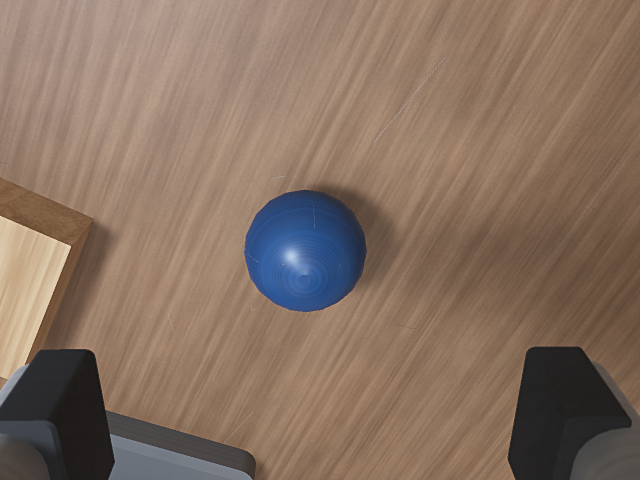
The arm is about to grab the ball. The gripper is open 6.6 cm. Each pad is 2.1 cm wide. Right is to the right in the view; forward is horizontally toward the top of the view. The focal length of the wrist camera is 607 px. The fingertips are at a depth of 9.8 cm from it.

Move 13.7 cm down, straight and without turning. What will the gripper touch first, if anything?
Nothing
